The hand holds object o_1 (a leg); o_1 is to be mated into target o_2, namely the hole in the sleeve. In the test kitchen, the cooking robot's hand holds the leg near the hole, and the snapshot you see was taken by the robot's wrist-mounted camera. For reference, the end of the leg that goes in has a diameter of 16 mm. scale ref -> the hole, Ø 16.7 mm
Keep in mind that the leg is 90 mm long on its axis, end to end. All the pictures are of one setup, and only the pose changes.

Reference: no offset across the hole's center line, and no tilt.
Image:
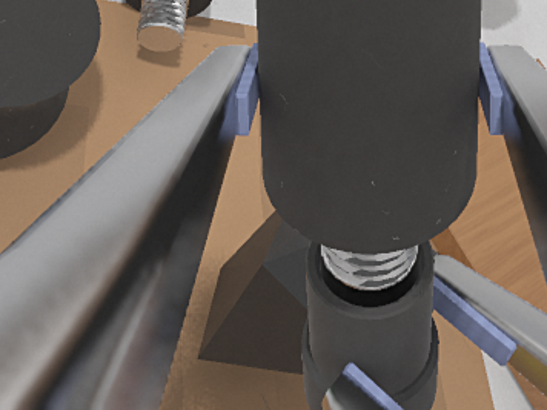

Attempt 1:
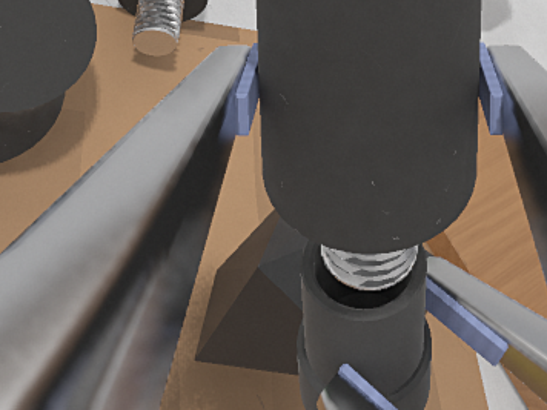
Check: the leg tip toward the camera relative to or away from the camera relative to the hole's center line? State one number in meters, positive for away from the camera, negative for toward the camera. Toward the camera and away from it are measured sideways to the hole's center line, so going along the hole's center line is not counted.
-0.002
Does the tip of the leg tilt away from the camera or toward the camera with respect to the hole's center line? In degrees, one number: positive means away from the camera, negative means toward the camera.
0
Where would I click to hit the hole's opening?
(363, 260)
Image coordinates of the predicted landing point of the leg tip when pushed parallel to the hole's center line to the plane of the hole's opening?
(369, 268)

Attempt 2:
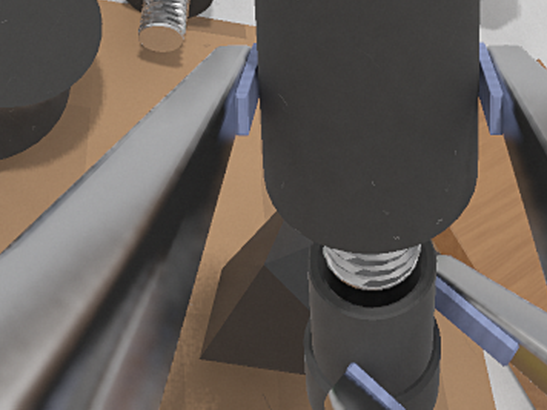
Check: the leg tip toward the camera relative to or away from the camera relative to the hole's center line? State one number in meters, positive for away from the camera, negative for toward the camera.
0.000
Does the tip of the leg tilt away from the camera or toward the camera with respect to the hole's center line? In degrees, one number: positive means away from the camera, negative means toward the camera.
0
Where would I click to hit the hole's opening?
(372, 258)
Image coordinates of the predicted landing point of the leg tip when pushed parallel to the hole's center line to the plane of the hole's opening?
(372, 258)

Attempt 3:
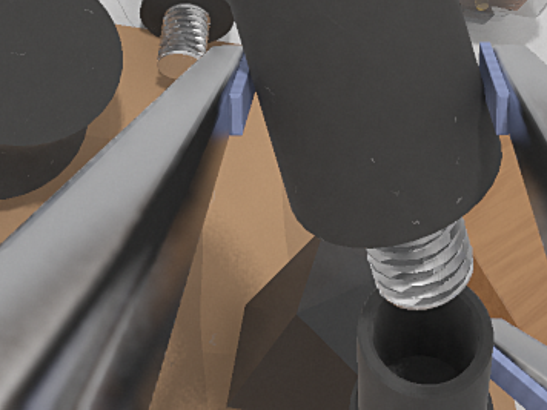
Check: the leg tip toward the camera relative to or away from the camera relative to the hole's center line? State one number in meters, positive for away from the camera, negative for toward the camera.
0.004
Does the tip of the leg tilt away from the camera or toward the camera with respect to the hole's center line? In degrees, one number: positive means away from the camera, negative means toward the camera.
-9
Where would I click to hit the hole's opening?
(425, 328)
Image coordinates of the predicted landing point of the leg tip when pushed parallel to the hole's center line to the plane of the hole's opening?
(424, 302)

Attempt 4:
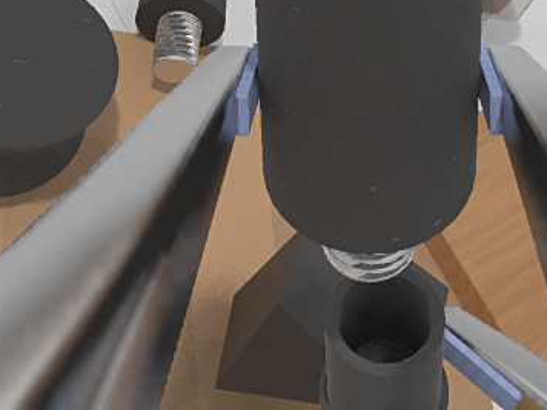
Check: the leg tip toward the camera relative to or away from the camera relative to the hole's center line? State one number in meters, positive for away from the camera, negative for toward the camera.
0.000
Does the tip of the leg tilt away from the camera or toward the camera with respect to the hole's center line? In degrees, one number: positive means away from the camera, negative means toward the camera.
3
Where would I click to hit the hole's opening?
(384, 314)
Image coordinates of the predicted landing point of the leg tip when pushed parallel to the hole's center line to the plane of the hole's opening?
(370, 312)

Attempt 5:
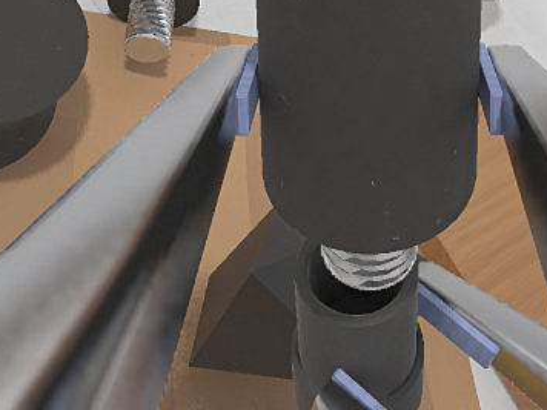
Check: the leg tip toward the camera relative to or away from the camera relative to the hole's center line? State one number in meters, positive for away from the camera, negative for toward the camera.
-0.002
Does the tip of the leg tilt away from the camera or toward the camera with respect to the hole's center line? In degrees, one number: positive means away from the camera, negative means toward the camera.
0
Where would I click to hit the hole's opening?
(356, 266)
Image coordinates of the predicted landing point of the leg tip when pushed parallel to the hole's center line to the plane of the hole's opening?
(369, 279)

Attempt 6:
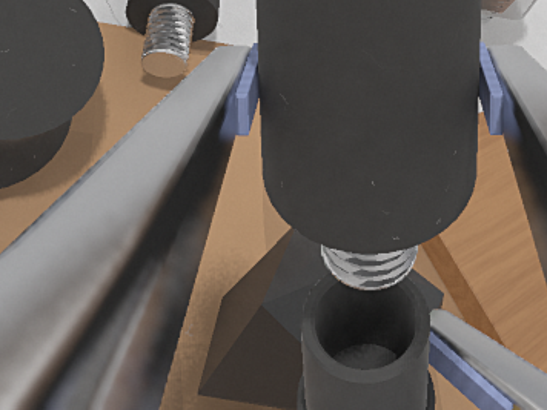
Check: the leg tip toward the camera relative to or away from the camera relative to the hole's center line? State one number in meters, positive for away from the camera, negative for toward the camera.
0.005
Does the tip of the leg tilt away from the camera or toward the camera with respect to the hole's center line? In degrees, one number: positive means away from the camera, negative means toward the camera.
0
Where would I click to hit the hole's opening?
(365, 317)
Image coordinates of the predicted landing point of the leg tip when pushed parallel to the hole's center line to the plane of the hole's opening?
(369, 287)

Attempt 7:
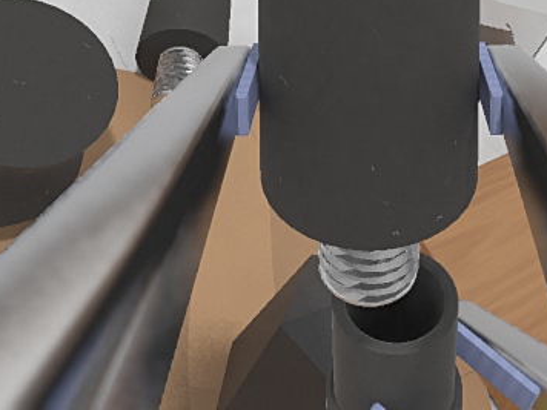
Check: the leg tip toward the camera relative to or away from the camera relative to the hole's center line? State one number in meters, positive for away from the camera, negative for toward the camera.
-0.004
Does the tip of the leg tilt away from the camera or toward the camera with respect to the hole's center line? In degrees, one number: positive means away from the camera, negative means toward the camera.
-1
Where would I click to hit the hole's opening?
(394, 295)
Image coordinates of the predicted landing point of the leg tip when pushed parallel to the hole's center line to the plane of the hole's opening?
(369, 315)
